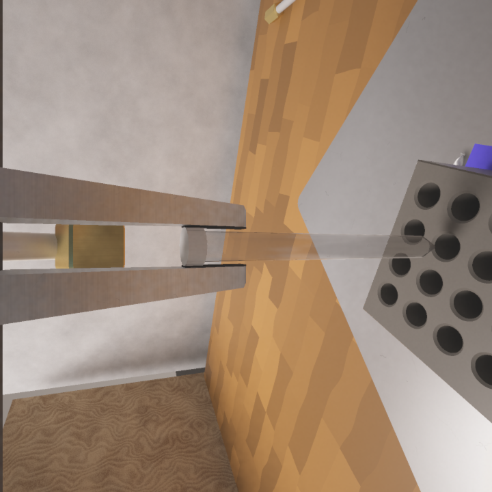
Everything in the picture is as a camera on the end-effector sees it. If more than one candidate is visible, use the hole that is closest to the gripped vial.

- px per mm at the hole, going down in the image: 2.5
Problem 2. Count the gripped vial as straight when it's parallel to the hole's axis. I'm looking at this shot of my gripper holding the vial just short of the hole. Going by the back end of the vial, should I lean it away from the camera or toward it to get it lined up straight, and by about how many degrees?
Away from the camera, 2°
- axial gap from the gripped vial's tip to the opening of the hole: 6 mm
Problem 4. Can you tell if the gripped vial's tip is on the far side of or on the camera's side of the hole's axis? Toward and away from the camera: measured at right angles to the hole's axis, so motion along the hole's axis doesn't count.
far side
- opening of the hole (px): (445, 246)
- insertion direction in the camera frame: [0.93, 0.00, 0.36]
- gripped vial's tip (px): (432, 246)
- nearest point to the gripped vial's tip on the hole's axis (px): (434, 246)
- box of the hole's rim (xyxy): [432, 233, 458, 259]
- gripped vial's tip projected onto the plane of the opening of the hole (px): (442, 246)
